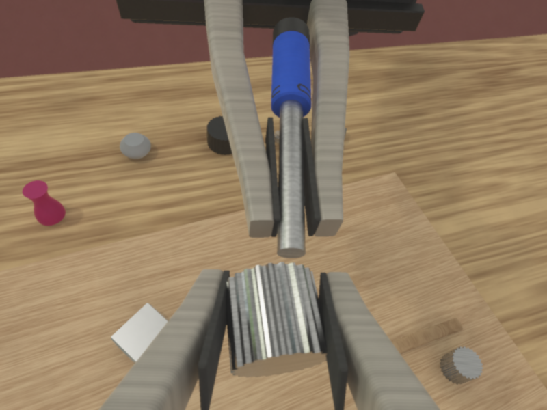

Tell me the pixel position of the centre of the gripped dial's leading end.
(268, 281)

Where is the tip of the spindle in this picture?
(291, 253)

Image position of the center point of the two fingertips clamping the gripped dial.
(274, 288)

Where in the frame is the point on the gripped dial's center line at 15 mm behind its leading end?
(277, 338)

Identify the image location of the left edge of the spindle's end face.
(276, 253)

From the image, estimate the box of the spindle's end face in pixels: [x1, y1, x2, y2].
[276, 247, 305, 258]

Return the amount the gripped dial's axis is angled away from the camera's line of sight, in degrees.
68

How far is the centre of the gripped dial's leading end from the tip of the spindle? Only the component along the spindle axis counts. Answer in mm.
5.8 mm

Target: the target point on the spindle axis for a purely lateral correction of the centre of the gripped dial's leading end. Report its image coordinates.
(291, 274)

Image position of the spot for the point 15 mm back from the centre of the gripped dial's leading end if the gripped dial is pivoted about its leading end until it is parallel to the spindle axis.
(267, 340)

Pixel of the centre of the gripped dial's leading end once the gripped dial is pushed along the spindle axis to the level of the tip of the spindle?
(269, 261)

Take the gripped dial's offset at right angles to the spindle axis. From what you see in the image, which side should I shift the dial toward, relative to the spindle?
The right

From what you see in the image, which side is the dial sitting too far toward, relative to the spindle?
The left

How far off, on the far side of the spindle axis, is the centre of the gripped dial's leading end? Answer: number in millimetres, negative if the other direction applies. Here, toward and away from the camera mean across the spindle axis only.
6.4

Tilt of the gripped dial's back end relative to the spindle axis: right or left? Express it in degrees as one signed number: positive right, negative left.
10

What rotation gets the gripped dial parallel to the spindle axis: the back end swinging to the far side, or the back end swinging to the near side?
Far side

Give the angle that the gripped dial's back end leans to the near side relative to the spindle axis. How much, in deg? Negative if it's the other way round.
4

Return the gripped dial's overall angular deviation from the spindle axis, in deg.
11
